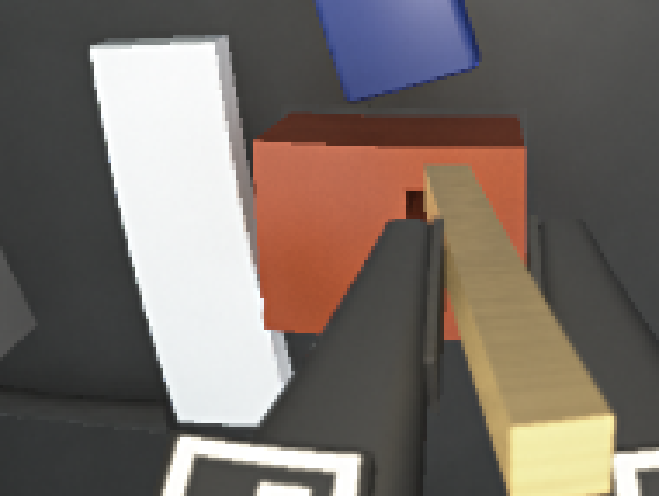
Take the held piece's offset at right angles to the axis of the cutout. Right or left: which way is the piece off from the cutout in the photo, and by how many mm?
Right, 2.9 mm
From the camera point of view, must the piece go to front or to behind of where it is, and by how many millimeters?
To behind, 14.1 mm
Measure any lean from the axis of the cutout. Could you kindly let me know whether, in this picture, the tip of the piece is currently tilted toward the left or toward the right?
The tip is tilted toward the left.
